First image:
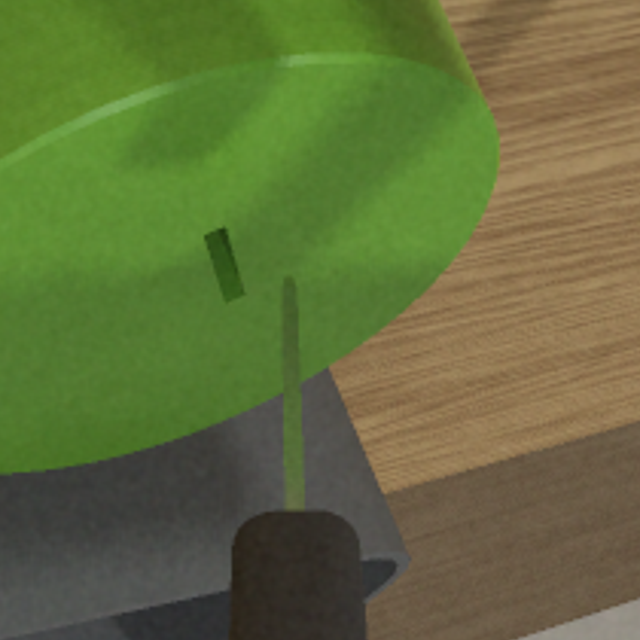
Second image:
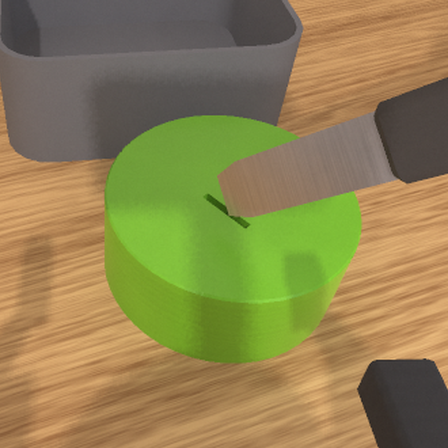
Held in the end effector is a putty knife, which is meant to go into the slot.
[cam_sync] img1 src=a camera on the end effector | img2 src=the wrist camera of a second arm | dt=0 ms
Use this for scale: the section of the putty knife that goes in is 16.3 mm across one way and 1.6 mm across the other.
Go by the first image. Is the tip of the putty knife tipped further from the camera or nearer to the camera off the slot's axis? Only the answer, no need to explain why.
Further
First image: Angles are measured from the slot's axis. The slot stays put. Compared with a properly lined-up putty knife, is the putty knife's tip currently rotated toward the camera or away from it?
The tip is rotated 43° away from the camera.
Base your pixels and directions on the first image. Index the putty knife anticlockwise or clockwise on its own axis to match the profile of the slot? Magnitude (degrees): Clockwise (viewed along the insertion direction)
Anticlockwise, 12°
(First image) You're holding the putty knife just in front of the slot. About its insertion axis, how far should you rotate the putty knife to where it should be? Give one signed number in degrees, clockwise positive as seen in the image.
-12°
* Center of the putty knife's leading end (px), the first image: (290, 328)
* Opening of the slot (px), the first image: (225, 267)
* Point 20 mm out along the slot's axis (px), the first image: (292, 426)
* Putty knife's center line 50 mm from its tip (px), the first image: (297, 595)
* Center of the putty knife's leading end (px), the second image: (223, 195)
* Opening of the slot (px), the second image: (226, 210)
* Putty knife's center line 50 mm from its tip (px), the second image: (389, 144)
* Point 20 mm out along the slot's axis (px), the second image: (236, 163)
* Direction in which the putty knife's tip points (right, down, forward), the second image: [-0.60, 0.25, 0.76]
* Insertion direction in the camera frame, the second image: [-0.01, 0.71, 0.71]
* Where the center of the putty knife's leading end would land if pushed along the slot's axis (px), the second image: (219, 217)
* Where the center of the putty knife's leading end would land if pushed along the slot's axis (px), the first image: (257, 251)
